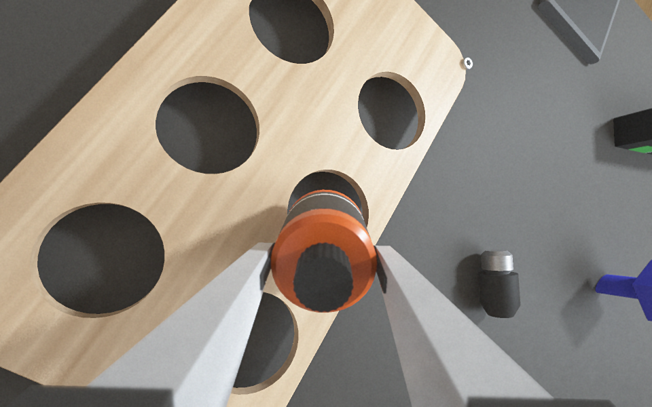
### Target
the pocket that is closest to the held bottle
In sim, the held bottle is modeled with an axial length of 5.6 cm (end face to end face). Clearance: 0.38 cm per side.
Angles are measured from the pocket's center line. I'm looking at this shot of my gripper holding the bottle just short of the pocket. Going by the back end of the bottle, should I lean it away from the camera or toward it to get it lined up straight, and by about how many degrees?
Away from the camera, 24°
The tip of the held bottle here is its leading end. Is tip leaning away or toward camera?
away
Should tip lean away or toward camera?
toward
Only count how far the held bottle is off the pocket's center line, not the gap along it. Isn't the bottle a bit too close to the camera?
Yes
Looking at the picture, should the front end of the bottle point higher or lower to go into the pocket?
lower
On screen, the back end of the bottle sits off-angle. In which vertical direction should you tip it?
Up
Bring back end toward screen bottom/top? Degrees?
Toward screen top, 16°
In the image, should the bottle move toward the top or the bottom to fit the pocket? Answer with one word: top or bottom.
top
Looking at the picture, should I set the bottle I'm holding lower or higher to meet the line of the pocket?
higher
